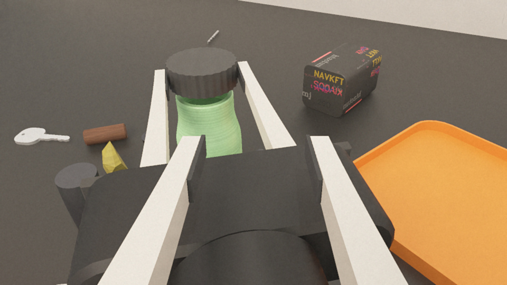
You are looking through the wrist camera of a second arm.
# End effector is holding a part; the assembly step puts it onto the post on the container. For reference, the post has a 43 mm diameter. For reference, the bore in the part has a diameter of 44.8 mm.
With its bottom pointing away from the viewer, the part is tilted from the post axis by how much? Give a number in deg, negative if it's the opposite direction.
0
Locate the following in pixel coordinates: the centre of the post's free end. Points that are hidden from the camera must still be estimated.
x=204, y=93
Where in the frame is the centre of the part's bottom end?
x=203, y=82
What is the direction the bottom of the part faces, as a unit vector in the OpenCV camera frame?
[0.01, 0.81, 0.58]
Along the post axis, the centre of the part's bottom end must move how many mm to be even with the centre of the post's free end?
9.1 mm
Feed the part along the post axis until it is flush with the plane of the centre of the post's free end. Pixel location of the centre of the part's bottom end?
x=204, y=93
